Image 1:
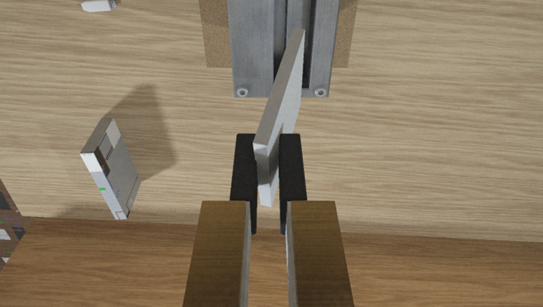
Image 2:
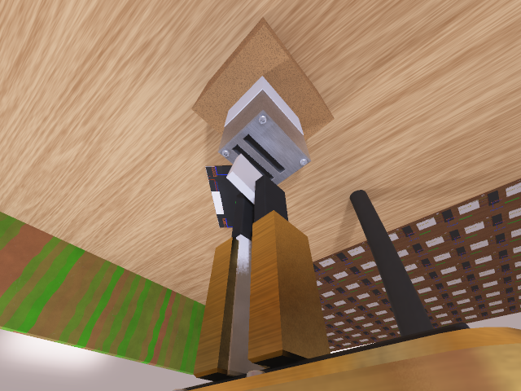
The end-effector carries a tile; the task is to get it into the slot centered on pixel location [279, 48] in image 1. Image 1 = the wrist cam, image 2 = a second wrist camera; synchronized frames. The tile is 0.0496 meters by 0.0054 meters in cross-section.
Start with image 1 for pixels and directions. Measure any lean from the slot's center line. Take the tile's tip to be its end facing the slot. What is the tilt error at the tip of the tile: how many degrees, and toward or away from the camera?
14° toward the camera
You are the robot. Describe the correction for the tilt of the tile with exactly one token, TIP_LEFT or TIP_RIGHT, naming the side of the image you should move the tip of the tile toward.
TIP_LEFT
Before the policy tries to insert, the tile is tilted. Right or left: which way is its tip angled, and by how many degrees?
Right, 17 degrees
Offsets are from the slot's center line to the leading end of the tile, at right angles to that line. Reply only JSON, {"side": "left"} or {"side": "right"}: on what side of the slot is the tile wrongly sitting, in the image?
{"side": "right"}
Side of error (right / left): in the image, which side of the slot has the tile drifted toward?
Right
